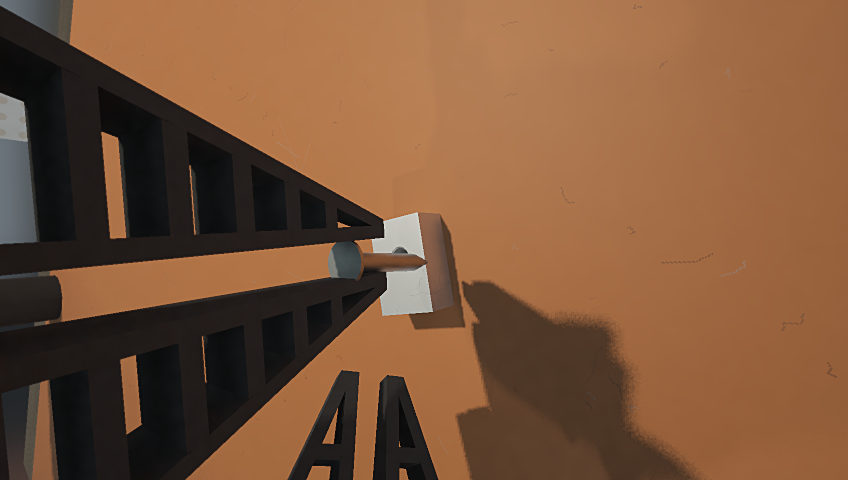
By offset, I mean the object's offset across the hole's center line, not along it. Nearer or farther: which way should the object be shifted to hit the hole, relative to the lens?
Farther

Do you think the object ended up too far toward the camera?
Yes

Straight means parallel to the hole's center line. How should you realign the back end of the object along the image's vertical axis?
Tilt it down

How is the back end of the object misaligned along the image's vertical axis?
Tilted up

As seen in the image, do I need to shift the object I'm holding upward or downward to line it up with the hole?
upward

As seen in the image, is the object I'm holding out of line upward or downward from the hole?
downward
